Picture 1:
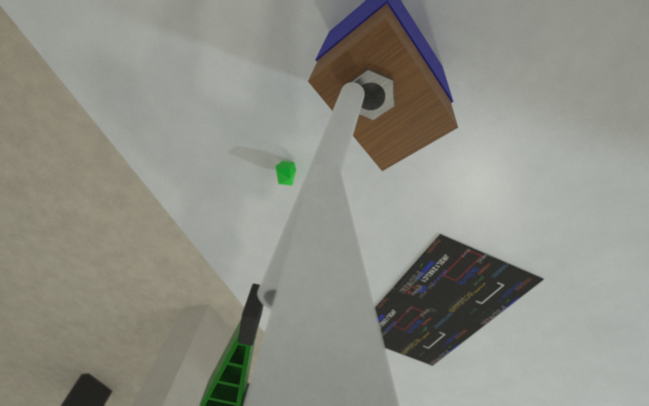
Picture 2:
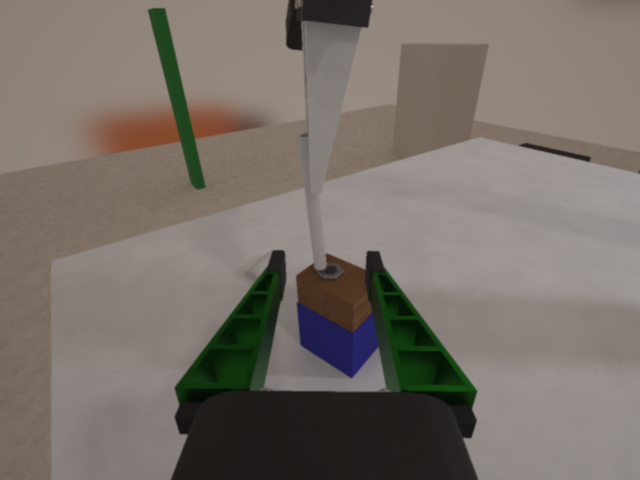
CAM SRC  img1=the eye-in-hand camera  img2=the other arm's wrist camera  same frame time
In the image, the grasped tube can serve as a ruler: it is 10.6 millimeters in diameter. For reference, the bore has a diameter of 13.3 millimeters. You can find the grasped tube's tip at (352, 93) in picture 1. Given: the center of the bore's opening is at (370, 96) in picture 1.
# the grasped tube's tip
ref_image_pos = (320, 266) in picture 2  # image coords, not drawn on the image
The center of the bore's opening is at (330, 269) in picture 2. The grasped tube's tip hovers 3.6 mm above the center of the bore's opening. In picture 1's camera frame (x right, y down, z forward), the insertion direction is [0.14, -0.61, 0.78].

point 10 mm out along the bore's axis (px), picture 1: (369, 105)
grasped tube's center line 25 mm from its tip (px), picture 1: (343, 120)
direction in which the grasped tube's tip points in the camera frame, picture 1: [0.20, -0.63, 0.75]
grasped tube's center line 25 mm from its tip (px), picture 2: (317, 242)
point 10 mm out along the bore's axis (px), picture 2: (330, 260)
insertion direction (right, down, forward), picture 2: [0.03, 0.85, 0.53]
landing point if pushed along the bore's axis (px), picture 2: (320, 269)
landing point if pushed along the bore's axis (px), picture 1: (353, 90)
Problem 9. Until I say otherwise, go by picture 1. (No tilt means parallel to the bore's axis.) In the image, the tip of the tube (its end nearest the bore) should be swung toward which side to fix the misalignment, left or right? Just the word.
left
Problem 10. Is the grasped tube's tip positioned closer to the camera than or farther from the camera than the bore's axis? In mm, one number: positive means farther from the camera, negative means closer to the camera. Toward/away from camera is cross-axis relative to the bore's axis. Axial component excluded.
-1.6
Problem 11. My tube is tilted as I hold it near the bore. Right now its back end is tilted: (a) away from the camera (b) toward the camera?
a
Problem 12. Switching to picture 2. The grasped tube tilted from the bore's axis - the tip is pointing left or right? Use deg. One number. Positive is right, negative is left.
3
